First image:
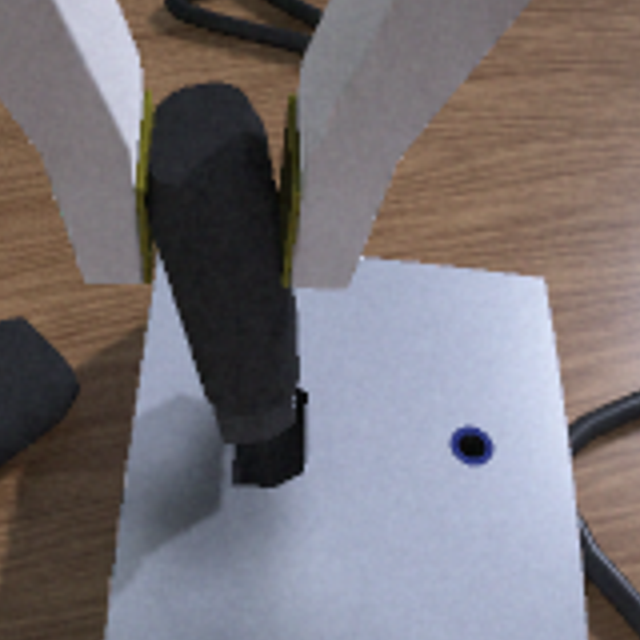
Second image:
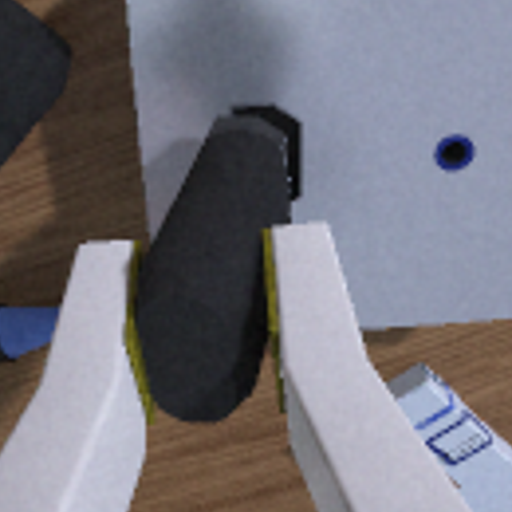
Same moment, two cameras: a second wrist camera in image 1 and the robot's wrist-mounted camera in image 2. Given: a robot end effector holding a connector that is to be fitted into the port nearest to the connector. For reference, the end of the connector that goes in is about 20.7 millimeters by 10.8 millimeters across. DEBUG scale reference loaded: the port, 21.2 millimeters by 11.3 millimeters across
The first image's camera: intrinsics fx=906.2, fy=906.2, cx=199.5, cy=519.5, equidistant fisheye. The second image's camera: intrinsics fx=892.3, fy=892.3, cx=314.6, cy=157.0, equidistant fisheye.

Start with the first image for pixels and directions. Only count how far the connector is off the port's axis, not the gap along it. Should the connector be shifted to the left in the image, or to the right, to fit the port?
It should be shifted to the right.
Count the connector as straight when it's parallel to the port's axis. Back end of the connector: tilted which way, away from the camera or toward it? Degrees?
Away from the camera, 2.4°
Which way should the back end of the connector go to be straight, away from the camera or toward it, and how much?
Toward the camera, 2.4 degrees.
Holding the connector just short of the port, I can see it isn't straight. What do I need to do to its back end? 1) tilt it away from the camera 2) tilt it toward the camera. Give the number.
2
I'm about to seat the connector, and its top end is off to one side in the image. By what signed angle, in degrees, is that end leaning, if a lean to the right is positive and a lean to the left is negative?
-11.3°
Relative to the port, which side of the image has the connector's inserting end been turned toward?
Right
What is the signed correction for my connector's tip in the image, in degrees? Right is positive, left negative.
-11.3°
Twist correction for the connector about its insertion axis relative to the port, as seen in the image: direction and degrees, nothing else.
clockwise 3.3°
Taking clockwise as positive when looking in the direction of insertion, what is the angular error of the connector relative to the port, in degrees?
-3.3°
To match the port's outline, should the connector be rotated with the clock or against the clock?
with
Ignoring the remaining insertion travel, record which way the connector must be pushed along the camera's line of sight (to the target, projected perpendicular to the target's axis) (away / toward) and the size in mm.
Toward, 2 mm
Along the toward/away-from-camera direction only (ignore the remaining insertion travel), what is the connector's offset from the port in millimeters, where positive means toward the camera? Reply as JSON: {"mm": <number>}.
{"mm": -2}
